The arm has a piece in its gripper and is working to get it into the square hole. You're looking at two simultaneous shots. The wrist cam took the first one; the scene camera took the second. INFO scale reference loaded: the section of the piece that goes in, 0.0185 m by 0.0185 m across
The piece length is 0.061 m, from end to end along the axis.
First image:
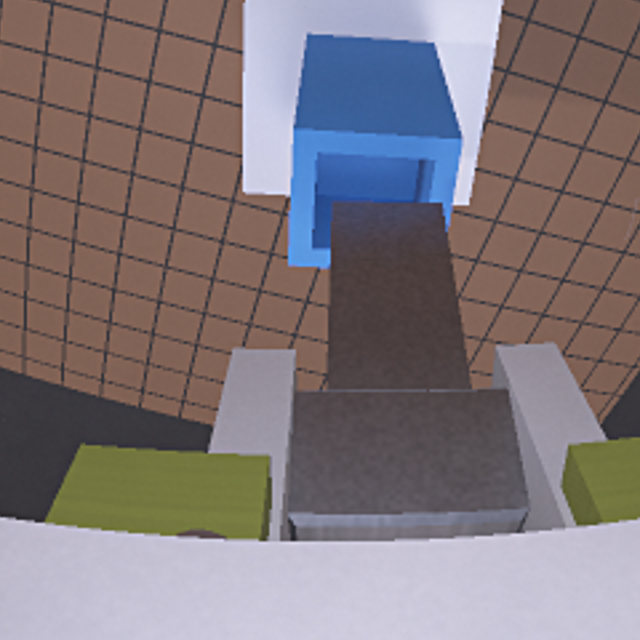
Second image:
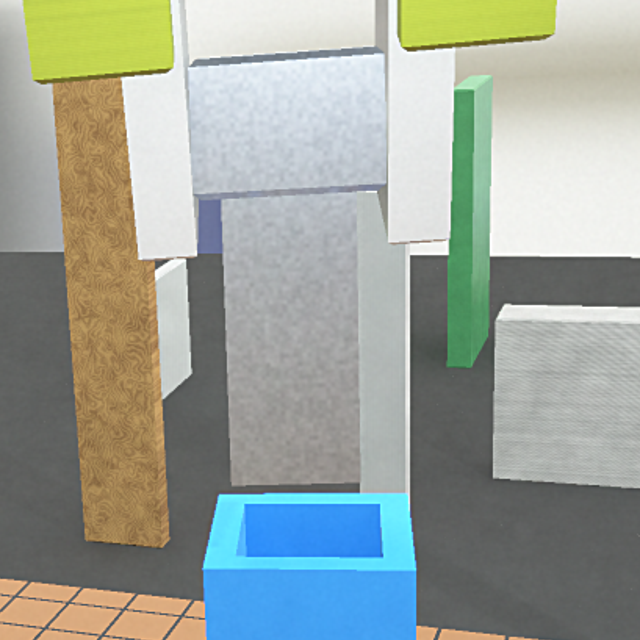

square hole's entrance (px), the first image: (371, 206)
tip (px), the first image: (385, 244)
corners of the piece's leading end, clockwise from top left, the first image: (331, 201), (442, 202), (434, 282), (332, 282)
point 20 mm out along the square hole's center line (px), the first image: (374, 273)
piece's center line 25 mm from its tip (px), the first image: (391, 351)
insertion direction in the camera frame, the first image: [0.00, -0.46, 0.89]
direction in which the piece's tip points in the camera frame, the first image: [0.00, -0.53, 0.85]
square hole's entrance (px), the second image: (310, 529)
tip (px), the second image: (293, 466)
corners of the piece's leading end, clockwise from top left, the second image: (232, 452), (351, 449), (360, 482), (231, 485)
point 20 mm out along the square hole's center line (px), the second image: (307, 404)
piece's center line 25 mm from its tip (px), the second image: (289, 304)
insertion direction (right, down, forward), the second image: [0.08, 0.95, 0.30]
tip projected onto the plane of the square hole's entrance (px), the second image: (294, 525)
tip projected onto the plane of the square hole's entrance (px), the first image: (383, 214)
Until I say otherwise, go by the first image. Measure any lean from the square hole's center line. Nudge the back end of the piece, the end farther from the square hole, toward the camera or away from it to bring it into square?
Toward the camera
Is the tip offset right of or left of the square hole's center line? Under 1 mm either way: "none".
right
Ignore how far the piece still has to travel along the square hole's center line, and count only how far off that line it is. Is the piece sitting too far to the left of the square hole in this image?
No
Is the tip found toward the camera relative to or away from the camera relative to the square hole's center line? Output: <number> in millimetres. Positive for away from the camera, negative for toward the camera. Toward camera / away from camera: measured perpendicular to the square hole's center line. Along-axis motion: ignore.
+2
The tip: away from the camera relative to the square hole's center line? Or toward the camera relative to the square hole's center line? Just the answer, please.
away
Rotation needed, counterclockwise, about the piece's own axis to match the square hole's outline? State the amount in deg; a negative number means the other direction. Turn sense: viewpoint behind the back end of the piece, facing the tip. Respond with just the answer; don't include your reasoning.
-3.8
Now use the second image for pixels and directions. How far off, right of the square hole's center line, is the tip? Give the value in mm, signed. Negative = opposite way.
-2
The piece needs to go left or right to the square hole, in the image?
Right
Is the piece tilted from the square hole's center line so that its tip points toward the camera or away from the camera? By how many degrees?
toward, 4.2 degrees
